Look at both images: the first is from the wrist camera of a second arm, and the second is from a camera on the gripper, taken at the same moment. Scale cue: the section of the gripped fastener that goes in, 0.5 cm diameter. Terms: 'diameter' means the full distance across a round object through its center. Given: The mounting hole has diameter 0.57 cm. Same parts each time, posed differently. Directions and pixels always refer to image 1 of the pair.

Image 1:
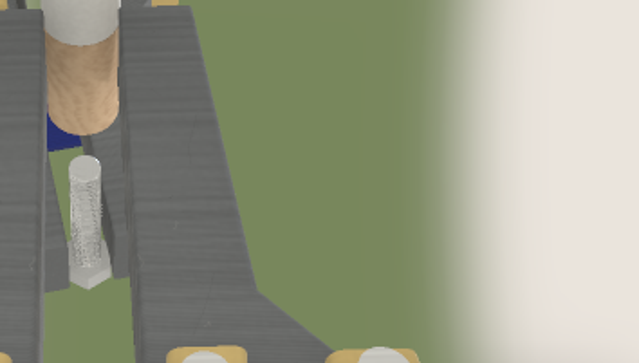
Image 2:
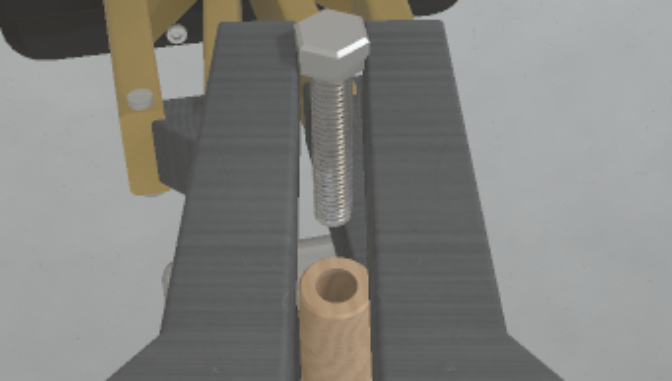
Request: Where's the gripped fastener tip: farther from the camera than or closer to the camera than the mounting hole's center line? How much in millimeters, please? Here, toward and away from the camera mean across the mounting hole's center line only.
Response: closer, 2.7 mm
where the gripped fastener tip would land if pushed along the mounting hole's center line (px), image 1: (83, 122)

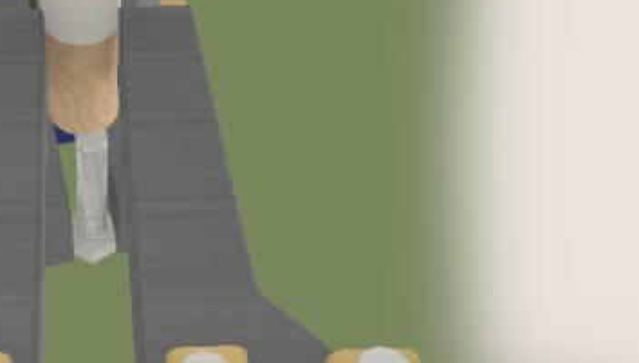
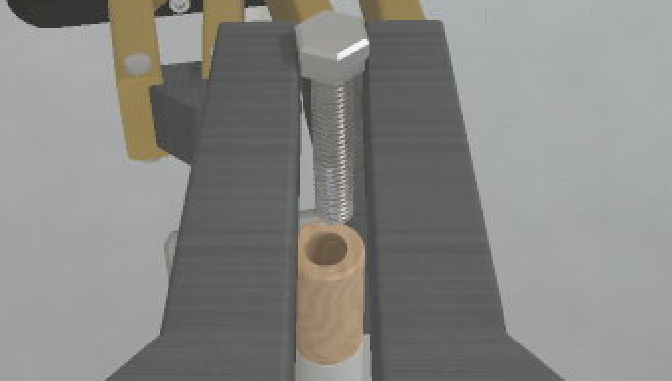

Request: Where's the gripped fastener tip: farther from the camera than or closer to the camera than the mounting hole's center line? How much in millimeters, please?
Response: 0.0 mm
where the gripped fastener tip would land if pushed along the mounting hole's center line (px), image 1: (91, 107)

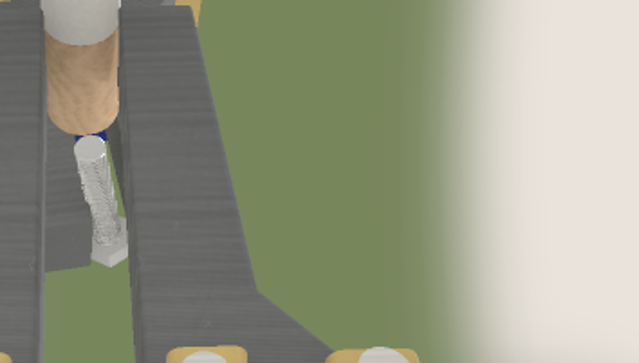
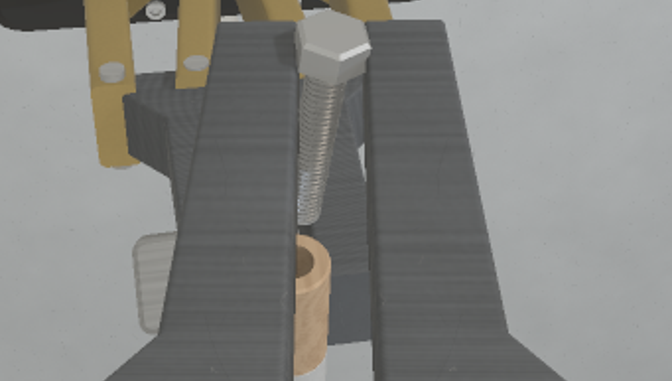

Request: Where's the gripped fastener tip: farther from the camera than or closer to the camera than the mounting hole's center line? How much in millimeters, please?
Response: farther, 0.7 mm
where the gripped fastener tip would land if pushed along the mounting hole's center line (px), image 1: (88, 103)

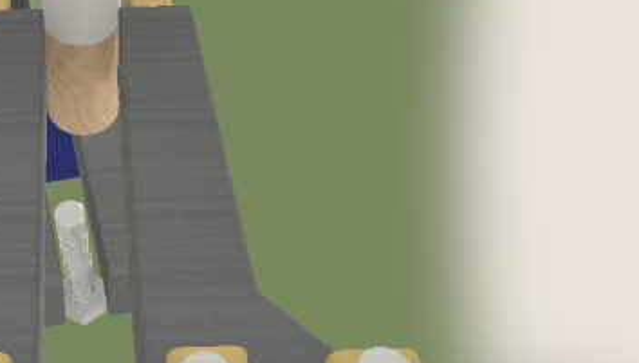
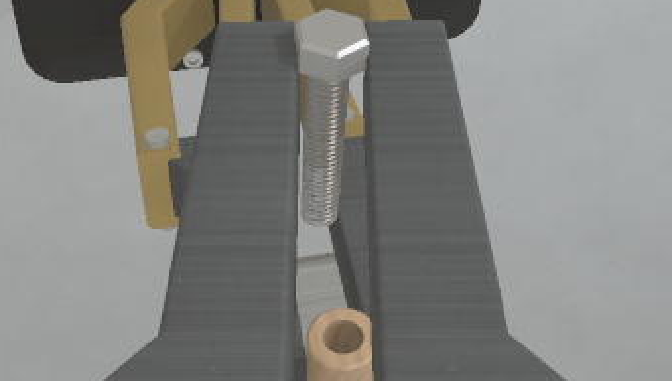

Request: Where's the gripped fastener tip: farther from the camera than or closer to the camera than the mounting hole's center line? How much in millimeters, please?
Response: closer, 3.6 mm
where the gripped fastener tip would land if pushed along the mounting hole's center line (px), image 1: (65, 128)
